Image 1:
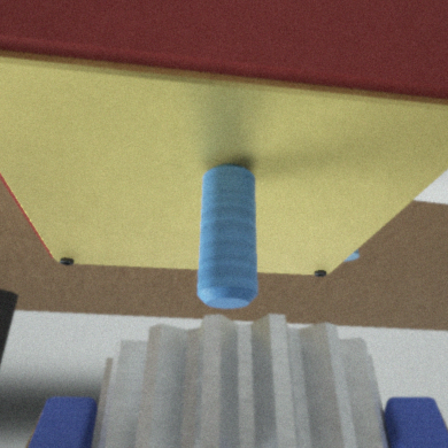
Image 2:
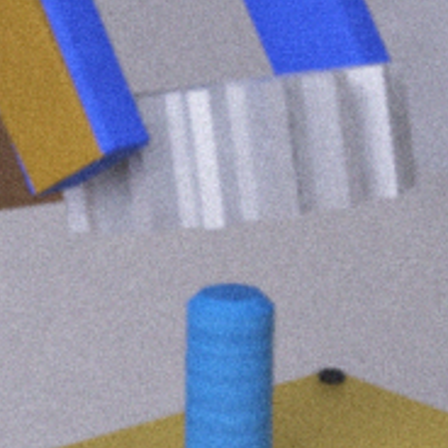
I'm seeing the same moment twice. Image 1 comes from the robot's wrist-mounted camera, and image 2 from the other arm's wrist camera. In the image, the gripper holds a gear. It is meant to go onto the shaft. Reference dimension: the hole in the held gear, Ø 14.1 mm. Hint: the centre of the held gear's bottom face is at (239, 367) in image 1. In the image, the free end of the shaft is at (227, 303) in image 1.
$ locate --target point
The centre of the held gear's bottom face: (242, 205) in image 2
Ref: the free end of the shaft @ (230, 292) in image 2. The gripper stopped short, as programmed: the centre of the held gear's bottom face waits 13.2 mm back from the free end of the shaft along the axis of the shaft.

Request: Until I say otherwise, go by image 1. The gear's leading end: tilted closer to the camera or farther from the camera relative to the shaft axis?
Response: Farther

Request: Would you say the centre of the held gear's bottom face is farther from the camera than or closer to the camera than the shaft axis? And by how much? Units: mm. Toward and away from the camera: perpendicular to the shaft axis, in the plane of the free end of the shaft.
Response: 0.3 mm closer

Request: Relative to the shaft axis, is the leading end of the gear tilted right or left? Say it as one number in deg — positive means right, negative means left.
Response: -1
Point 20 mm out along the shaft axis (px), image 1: (226, 404)
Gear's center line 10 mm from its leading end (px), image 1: (240, 421)
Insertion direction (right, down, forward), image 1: [0.00, -0.87, 0.50]
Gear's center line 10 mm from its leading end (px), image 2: (233, 141)
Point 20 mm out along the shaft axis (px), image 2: (232, 166)
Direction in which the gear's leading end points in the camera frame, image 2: [0.13, 0.99, 0.03]
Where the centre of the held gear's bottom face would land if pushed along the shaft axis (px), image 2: (240, 288)
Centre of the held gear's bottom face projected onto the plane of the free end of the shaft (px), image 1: (239, 303)
